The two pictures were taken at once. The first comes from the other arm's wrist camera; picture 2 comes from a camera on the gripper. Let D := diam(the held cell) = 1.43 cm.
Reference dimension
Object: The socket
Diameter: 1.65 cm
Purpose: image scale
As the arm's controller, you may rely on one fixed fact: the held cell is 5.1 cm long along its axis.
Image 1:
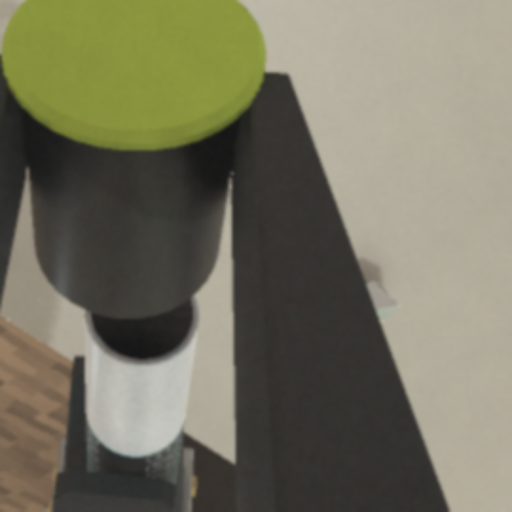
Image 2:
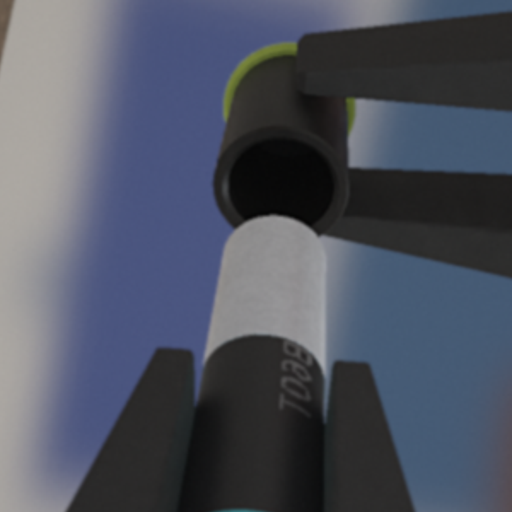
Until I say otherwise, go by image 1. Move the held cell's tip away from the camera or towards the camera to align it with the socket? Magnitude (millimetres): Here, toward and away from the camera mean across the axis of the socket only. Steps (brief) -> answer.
Image 1: tip at (142, 310), socket at (127, 236)
Image 2: tip at (274, 258), socket at (280, 190)
Let g be the gap along the axis, d the offset away from image 1's camera, and s the offset to the right in image 1
s ≈ 2.2 mm
In image 1 it looks 8.9 mm out along the axis: 0.57 g - 0.82 d + 0.02 s = 8.9
In image 2 it looks 0.2 mm across the axis (right is positive): -1.0 d = 0.2
Solving: g = 15.2 mm, d = -0.2 mm
=> Away, 0.2 mm
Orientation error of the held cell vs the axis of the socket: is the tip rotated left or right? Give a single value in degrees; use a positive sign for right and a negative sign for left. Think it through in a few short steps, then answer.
Tip at (142, 310)
30 mm back along its center line: (135, 421)
If it were straight, that would be at (135, 419)
The difference has a component of 0.1 px left
At about 6.81 px/mm, that's 0.1 / 6.81 = 0.0 mm
Its tail end leans asin(0.0 / 30) = 0° that way
=> 0
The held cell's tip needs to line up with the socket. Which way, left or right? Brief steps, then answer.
Tip at (142, 310), socket at (127, 236)
Gap along the axis ≈ 15.2 mm
Pushed straight in, it lands at (146, 239)
Its miss has a component of 19.4 px right
Scale that way ≈ 8.83 px/mm
Offset = 19.4 / 8.83 = 2.2 mm
=> Left
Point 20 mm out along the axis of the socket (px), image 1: (123, 328)
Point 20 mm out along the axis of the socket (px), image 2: (272, 265)
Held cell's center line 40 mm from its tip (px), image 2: (253, 480)
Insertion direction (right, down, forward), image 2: [0.06, -0.63, 0.77]
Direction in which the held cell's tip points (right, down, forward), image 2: [0.06, -0.63, 0.77]
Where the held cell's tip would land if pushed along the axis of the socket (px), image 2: (280, 203)
